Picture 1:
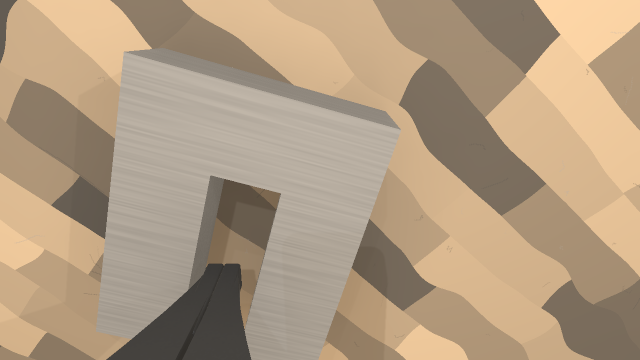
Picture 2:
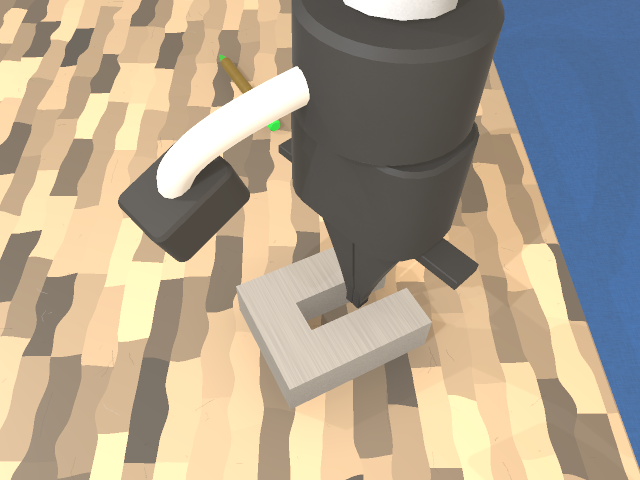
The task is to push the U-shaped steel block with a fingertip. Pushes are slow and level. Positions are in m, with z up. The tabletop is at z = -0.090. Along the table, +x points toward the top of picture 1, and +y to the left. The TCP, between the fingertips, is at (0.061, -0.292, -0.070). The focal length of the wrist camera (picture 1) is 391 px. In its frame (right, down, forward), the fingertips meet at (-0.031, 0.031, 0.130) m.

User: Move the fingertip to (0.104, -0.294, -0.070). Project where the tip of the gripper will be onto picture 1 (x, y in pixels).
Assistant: (219, 147)

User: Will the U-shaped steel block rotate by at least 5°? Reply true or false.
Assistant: false
